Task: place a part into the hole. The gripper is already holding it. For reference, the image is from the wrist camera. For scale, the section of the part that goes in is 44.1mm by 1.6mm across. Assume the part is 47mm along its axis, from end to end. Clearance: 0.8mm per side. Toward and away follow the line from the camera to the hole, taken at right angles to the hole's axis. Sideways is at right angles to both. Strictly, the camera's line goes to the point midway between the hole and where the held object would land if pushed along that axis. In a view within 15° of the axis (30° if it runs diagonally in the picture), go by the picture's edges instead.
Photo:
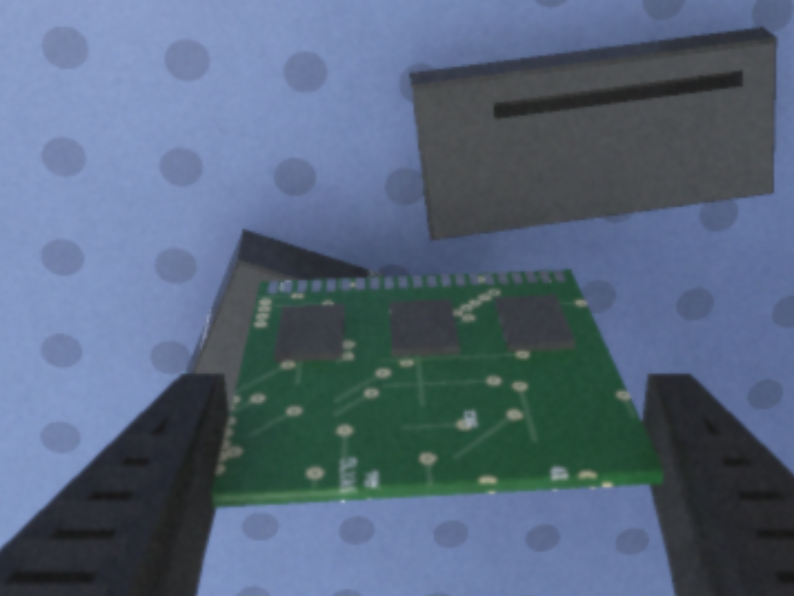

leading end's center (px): [416, 280]
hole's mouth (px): [618, 94]
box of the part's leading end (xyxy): [262, 268, 568, 291]
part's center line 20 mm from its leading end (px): [425, 350]
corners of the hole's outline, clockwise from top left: [493, 103], [742, 70], [742, 86], [494, 119]
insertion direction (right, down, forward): [-0.09, -0.36, 0.93]
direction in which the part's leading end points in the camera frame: [-0.07, -0.26, 0.96]
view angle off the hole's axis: 26 deg
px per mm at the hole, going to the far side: 5.0
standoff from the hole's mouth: 42 mm
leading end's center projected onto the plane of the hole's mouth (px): [400, 158]
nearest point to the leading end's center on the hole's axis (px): [695, 199]
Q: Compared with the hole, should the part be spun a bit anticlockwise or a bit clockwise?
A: anticlockwise
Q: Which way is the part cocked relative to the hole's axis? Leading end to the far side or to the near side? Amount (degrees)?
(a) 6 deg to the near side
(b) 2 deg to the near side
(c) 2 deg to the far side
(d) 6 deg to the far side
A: d
